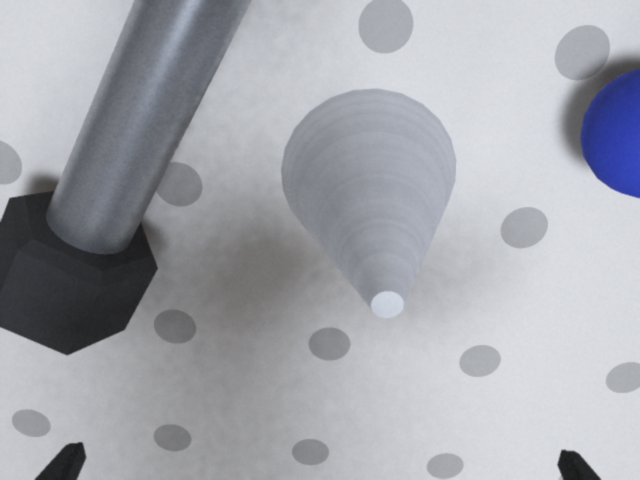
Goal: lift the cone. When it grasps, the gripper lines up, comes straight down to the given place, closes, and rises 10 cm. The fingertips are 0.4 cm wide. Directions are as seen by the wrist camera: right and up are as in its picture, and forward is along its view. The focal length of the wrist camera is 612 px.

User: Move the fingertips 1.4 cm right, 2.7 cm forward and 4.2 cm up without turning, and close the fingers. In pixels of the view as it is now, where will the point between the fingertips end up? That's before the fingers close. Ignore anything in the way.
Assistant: (379, 239)

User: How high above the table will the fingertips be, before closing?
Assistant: 4.5 cm

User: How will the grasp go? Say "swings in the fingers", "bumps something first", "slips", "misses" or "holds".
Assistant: holds
